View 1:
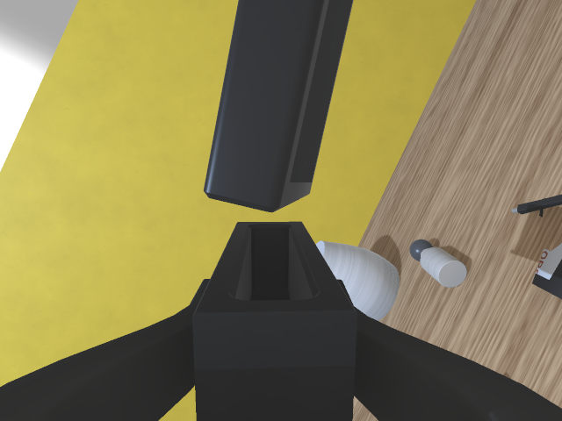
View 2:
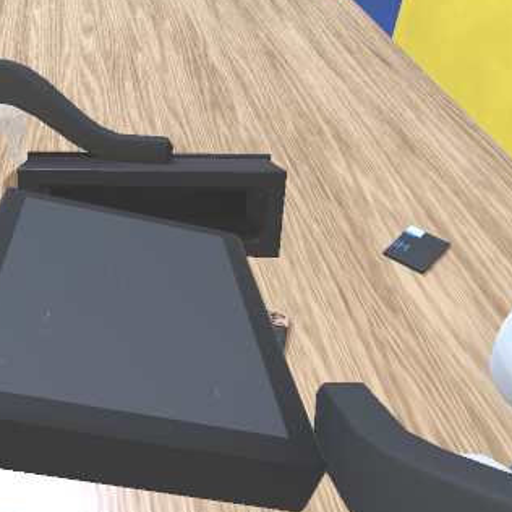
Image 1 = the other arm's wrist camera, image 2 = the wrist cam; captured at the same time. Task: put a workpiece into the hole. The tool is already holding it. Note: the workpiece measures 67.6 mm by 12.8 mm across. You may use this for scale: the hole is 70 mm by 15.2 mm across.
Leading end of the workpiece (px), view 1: (275, 196)
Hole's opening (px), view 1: (271, 247)
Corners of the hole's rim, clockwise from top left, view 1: (251, 224), (288, 224), (315, 296), (233, 297)
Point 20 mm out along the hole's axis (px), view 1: (271, 179)
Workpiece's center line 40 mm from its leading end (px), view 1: (310, 35)
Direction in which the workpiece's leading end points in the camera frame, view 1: [-0.21, 0.97, 0.12]
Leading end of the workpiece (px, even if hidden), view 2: (121, 229)
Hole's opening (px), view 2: (151, 214)
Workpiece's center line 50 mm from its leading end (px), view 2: (121, 334)
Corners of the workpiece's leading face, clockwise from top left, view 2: (8, 188), (236, 235), (224, 267), (3, 223)
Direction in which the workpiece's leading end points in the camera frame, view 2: [-0.01, -0.50, 0.87]
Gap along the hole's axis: 16.2 mm
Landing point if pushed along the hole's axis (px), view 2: (121, 216)
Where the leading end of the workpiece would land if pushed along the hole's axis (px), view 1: (275, 256)
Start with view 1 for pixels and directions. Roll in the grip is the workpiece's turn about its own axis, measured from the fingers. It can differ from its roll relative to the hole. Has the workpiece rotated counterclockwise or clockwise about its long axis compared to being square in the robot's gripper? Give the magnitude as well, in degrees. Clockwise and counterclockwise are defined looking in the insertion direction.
Clockwise, 13 deg
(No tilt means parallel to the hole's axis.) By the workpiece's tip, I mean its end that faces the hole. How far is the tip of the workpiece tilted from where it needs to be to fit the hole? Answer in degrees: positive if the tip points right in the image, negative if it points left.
-12°
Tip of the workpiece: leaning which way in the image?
Left
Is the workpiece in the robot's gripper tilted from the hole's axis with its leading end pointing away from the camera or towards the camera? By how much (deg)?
Towards, 1 deg
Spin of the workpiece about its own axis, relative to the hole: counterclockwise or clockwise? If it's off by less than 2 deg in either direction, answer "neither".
Clockwise
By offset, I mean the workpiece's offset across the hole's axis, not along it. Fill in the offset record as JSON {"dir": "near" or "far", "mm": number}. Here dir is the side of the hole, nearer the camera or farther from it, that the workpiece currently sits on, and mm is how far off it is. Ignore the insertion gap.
{"dir": "near", "mm": 9.2}
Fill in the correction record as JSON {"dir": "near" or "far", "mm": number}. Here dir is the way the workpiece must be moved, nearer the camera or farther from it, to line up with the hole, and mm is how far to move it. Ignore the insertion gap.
{"dir": "far", "mm": 9.2}
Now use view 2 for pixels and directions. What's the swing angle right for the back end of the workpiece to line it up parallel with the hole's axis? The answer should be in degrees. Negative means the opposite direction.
-1
